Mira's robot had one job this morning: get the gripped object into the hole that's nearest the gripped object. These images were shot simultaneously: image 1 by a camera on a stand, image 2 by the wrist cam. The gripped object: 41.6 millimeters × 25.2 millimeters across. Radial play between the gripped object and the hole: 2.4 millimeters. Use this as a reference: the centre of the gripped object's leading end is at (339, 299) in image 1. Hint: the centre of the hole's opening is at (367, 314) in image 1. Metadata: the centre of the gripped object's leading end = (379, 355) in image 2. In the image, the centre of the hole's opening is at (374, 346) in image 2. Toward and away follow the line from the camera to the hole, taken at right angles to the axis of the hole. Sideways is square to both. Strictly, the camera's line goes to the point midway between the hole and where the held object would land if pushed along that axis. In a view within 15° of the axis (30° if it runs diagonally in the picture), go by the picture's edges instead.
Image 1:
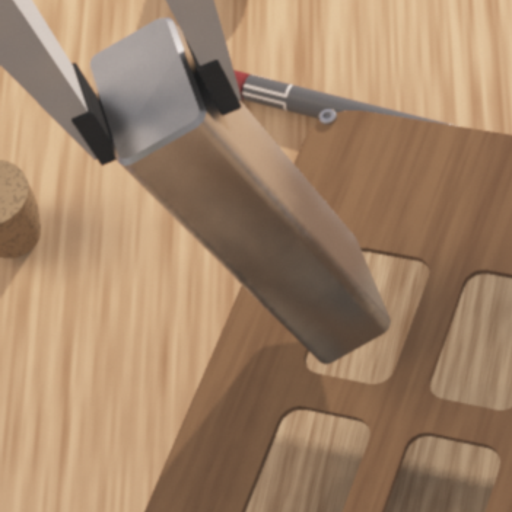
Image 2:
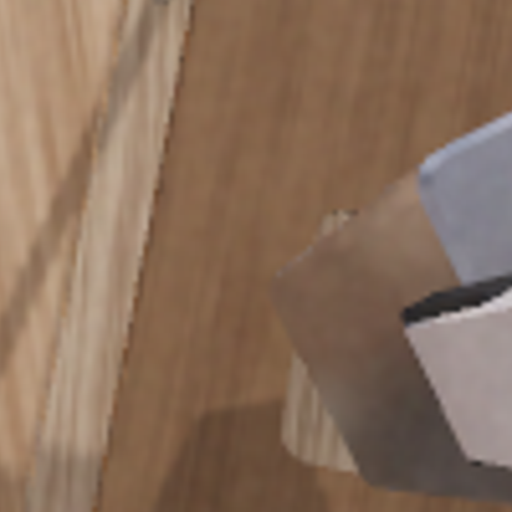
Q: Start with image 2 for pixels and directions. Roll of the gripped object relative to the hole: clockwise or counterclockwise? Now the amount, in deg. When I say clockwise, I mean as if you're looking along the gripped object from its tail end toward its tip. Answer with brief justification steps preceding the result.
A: Across its tip, its midline runs from (326, 253) to (431, 456)
Matched to the hole, that would run from (401, 243) to (357, 468)
So it's rolled about 39° counterclockwise
=> 39° counterclockwise
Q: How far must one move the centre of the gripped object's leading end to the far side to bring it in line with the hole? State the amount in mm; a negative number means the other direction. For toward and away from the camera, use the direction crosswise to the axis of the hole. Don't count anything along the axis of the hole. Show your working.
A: Image 2: tip at (379, 355), hole at (374, 346)
Image 1: tip at (339, 299), hole at (367, 314)
Let g be the gap along the axis, d the offset away from image 2's camera, and s the offset downward in image 2
s ≈ 1.8 mm
In image 2 it looks 0.5 mm out along the axis: 0.39 g + 0.92 d - 0.01 s = 0.5
In image 1 it looks 7.8 mm out along the axis: 0.53 g - 0.3 d - 0.79 s = 7.8
Solving: g = 14.3 mm, d = -5.5 mm
=> 5.5
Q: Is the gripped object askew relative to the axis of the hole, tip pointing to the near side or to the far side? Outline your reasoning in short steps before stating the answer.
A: If it were straight, the gripped object would be seen about 23° from end-on
It's seen about 12° from end-on
Its tail end leans 23 - 12 = 11° to the near side, so its tip points to the far side
=> Far side
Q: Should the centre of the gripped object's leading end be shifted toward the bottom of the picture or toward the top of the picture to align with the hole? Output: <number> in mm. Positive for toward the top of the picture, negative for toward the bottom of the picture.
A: 1.8
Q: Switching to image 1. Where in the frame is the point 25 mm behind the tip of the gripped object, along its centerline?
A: (302, 259)
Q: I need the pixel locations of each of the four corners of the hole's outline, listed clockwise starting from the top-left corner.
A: (348, 244), (434, 260), (387, 387), (298, 369)
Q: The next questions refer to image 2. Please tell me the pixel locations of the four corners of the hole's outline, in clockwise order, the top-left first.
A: (322, 201), (471, 241), (426, 487), (274, 455)
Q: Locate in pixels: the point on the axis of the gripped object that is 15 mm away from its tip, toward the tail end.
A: (398, 350)
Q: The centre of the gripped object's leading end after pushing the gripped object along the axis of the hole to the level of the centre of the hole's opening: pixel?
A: (348, 360)
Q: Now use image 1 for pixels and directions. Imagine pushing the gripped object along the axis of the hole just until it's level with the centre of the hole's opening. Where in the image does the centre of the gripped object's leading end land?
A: (350, 321)
